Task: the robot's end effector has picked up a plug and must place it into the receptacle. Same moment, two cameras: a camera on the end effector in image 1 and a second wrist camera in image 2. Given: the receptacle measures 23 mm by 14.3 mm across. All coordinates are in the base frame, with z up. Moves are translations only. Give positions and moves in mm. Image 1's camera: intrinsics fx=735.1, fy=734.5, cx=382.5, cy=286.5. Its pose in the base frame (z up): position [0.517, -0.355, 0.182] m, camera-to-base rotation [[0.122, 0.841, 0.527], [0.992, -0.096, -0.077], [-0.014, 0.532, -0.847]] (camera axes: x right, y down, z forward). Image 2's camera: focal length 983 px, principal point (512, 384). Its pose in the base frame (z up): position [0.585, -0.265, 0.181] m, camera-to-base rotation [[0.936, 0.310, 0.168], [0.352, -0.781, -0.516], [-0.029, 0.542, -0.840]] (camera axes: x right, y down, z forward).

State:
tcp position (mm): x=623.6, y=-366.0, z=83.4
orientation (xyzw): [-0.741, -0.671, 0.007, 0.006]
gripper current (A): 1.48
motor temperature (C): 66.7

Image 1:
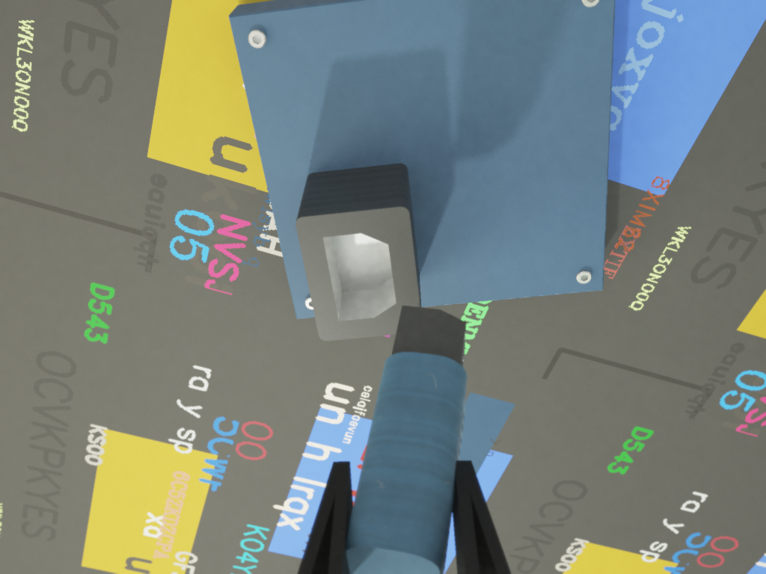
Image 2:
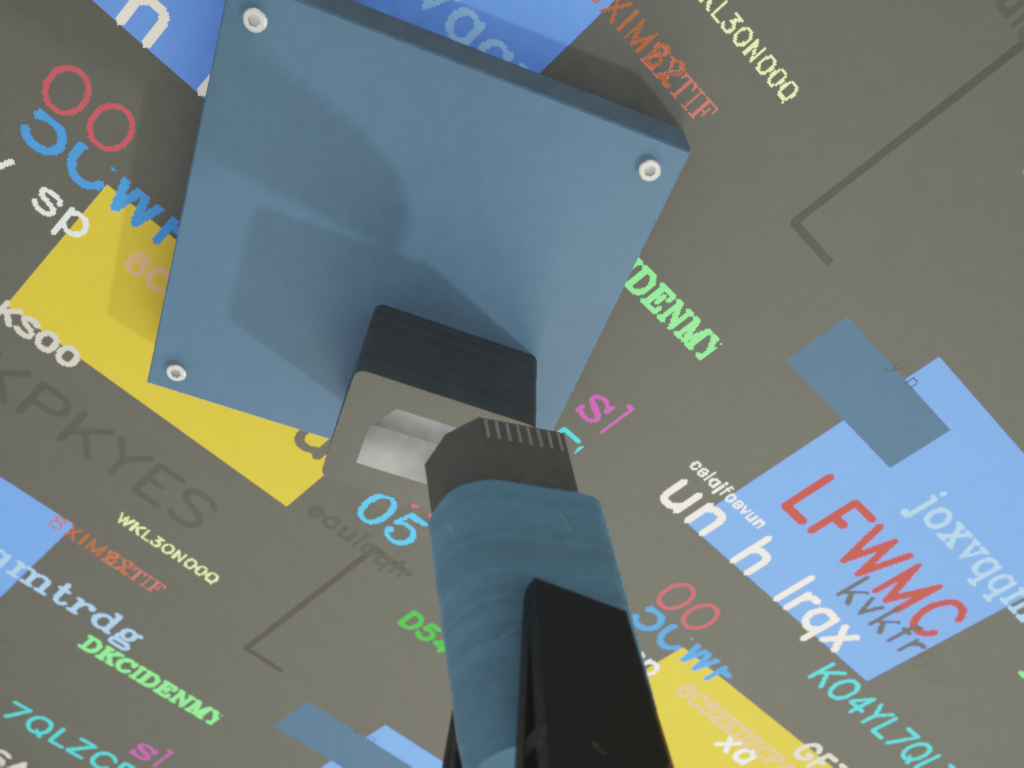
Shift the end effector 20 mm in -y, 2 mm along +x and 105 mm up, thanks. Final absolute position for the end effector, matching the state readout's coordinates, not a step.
x=625.6, y=-386.0, z=188.4
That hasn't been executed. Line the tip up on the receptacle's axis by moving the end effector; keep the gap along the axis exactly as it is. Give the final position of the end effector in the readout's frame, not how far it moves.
x=614.0, y=-381.5, z=83.4
